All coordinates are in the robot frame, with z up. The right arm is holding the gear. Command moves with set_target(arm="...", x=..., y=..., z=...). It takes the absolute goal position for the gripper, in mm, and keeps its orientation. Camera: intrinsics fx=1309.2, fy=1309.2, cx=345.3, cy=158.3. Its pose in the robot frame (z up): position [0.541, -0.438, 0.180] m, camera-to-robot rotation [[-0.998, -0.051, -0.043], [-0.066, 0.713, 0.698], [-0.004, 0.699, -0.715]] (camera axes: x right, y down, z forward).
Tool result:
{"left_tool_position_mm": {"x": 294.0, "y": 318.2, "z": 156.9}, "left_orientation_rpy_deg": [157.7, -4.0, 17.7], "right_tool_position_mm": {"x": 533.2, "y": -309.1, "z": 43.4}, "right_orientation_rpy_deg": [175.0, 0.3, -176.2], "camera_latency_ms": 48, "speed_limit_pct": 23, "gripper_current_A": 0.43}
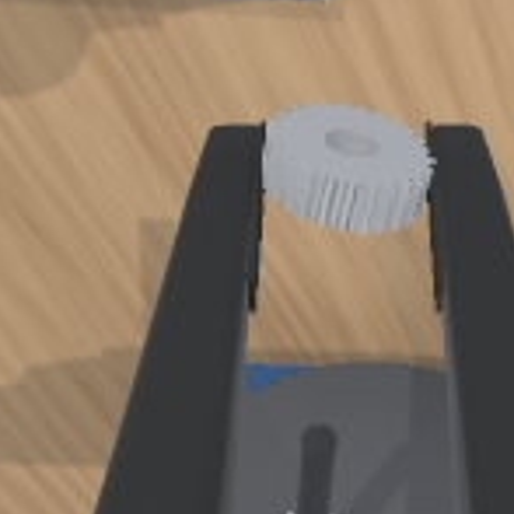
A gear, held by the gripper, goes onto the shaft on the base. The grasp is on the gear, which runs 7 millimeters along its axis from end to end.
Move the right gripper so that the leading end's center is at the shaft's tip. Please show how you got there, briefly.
Now at {"x": 533.2, "y": -309.1, "z": 43.4}
Move by {"x": 0.0, "y": 56.3, "z": 3.8}
x: 533.2 + 0.0 = 533.2
y: -309.1 + 56.3 = -252.8
z: 43.4 + 3.8 = 47.2
Final answer: set_target(arm="right", x=533.2, y=-252.8, z=47.2)
